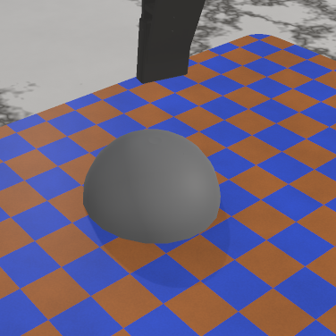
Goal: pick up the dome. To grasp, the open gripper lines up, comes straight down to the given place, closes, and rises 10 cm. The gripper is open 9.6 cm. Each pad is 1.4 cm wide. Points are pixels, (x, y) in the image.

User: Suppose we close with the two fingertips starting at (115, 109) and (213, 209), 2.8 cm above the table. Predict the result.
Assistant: It slips out of the fingers as they lift.
